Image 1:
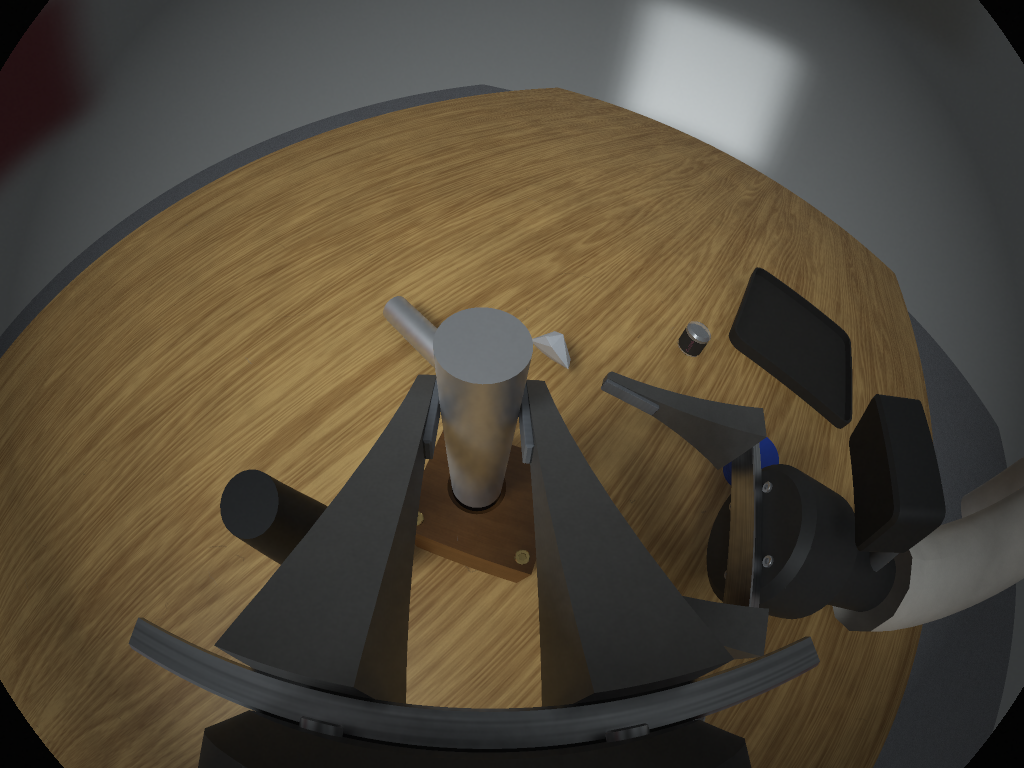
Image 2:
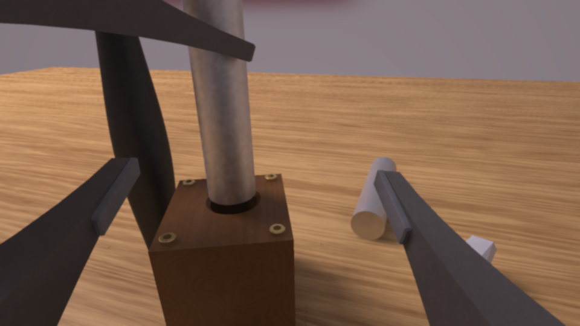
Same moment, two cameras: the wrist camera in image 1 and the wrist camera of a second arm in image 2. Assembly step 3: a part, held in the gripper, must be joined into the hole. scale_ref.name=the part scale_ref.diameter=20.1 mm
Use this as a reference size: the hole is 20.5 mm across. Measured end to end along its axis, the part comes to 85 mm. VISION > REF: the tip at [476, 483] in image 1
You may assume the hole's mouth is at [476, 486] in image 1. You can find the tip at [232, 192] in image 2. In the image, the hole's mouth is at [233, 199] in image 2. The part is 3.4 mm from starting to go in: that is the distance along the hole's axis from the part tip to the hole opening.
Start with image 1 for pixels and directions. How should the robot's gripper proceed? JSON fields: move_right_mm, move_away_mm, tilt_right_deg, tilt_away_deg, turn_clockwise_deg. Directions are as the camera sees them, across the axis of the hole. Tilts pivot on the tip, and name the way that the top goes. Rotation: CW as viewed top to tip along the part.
{"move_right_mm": 0.0, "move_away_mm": 0.1, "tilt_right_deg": 0, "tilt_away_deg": 0, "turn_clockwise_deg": 0}
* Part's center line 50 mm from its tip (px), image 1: [479, 425]
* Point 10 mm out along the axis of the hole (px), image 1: [477, 477]
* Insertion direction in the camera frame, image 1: [-0.10, 0.58, 0.81]
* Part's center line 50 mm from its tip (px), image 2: [220, 74]
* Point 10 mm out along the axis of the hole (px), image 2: [231, 179]
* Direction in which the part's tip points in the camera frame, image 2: [0.02, 0.91, 0.41]
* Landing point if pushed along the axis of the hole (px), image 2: [233, 199]
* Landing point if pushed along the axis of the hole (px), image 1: [476, 486]
